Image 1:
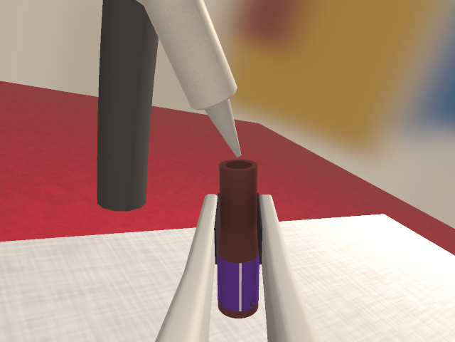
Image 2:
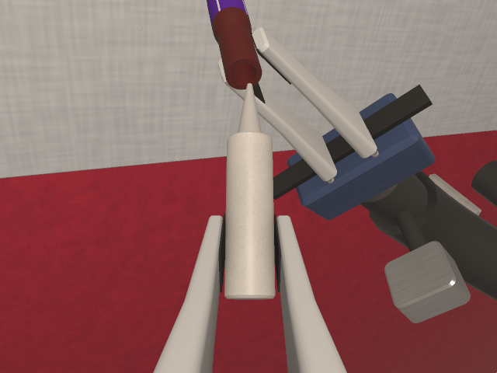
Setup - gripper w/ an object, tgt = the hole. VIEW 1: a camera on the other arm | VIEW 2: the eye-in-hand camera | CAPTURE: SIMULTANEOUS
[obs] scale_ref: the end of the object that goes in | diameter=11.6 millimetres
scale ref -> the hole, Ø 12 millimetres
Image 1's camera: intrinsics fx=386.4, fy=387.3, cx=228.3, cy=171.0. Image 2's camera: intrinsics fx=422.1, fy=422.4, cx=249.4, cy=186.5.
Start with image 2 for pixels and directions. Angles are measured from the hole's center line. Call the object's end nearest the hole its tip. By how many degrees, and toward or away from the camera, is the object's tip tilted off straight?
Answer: 20 degrees, toward the camera.

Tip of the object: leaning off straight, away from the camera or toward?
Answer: Toward

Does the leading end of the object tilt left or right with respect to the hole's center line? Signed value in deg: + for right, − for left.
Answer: 13

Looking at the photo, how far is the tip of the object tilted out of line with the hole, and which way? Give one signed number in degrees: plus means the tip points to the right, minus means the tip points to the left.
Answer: 13°

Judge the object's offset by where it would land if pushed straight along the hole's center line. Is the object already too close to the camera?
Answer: No

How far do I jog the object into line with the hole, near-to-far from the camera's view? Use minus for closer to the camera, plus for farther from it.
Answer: -2 mm
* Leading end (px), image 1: [238, 155]
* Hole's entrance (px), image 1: [238, 164]
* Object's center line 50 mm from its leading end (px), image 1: [190, 42]
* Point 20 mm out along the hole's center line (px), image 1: [238, 118]
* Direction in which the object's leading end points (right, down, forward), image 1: [0.36, 0.81, 0.46]
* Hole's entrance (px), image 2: [243, 74]
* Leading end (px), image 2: [249, 84]
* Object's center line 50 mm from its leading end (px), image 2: [249, 190]
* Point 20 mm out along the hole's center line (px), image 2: [251, 102]
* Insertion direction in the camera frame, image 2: [-0.16, -0.76, 0.62]
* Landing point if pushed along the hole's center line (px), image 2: [247, 78]
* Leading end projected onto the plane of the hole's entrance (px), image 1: [238, 166]
